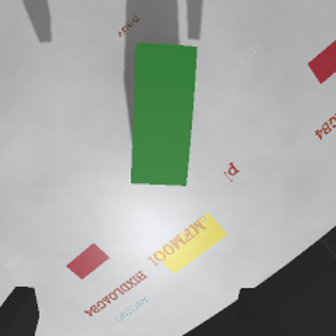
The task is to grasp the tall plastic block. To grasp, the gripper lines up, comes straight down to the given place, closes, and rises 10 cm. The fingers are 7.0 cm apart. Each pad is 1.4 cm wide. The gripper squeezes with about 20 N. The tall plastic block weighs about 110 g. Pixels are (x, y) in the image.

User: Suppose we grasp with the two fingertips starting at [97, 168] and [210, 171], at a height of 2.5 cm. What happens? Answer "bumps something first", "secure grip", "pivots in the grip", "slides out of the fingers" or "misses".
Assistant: secure grip
